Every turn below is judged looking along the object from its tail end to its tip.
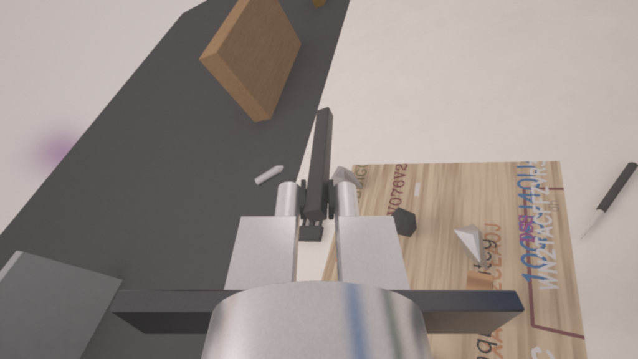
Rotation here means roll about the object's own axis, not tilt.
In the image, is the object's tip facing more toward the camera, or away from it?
away

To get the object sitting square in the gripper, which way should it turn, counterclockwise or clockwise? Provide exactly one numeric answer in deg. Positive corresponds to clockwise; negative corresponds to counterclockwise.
25
